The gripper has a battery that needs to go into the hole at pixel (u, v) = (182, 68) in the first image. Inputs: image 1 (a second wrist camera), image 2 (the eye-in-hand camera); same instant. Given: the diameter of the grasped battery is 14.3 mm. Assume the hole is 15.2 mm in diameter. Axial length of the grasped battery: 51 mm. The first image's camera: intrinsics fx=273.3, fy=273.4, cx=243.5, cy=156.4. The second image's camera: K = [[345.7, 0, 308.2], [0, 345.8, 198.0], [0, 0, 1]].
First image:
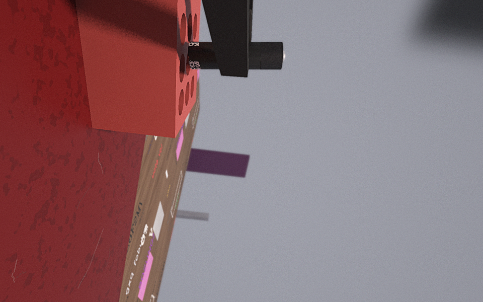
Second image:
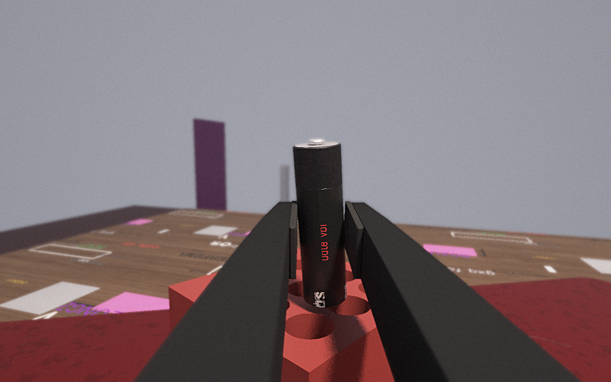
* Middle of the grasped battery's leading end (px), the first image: (190, 55)
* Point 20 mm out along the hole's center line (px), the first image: (218, 73)
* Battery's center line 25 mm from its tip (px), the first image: (236, 55)
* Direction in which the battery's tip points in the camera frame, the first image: [-1.00, -0.01, 0.02]
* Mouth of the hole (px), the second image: (348, 304)
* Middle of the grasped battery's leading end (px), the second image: (325, 296)
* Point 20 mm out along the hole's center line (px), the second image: (349, 247)
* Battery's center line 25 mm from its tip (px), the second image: (321, 224)
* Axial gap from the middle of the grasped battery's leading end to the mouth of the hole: 3.5 mm
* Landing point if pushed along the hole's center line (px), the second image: (325, 306)
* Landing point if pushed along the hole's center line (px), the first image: (184, 54)

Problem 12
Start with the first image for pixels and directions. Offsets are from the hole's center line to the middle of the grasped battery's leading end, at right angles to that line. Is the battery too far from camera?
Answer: Yes

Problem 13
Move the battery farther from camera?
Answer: No

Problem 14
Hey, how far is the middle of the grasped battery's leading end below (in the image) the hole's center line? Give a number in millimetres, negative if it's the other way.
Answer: -7.0

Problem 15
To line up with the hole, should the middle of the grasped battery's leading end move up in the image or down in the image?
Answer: Down

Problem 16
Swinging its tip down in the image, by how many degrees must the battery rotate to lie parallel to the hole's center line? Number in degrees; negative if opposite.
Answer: -7

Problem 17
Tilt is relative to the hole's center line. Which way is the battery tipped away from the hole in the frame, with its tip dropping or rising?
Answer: dropping

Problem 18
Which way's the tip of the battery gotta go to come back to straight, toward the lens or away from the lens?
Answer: Toward
